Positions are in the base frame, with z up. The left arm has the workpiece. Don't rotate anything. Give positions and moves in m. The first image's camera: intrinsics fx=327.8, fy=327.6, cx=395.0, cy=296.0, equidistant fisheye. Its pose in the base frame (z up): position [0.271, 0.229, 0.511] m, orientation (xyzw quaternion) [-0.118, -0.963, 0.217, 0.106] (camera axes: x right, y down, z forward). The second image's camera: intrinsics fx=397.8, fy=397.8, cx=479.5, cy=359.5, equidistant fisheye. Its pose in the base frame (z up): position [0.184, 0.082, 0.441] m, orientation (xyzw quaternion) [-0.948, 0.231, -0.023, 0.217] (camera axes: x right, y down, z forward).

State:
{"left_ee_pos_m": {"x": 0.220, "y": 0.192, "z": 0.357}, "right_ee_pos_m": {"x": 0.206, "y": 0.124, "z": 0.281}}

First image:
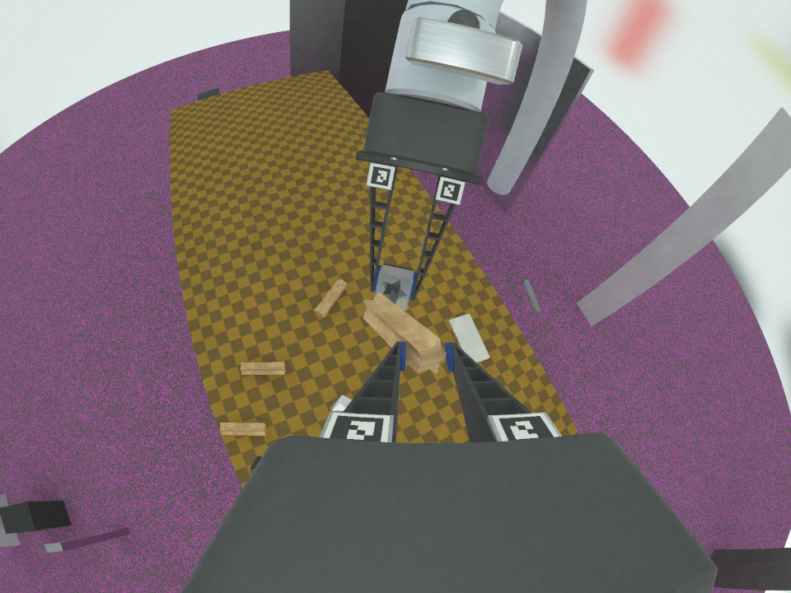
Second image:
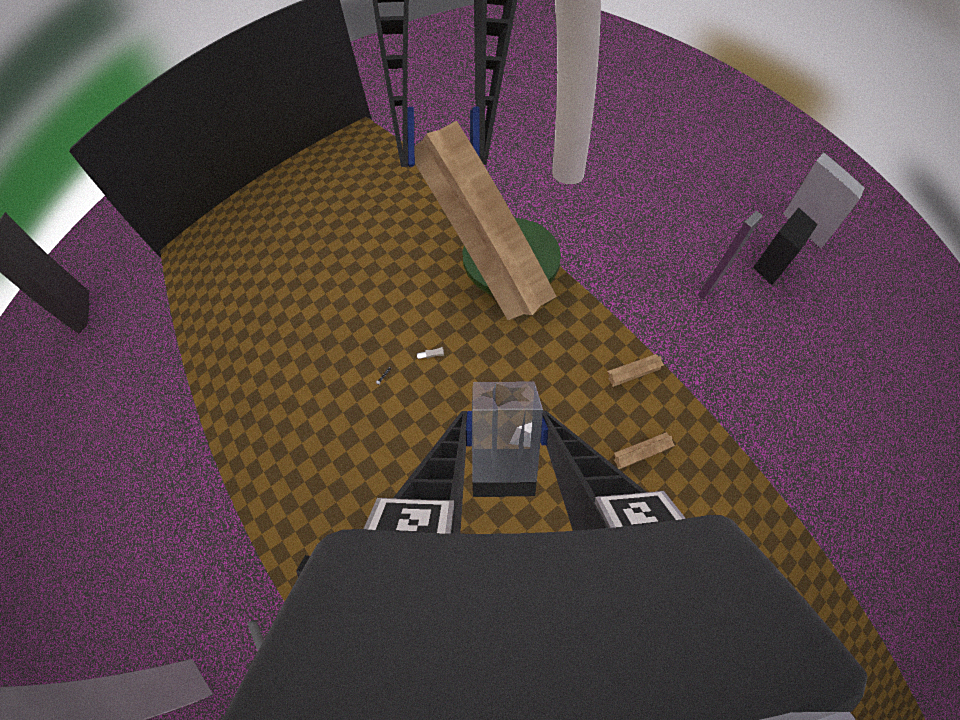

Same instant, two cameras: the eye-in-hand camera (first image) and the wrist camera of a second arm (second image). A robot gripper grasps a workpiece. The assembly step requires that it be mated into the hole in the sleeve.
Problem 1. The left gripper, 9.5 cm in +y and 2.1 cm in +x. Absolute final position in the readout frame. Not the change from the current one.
{"x": 0.241, "y": 0.287, "z": 0.357}
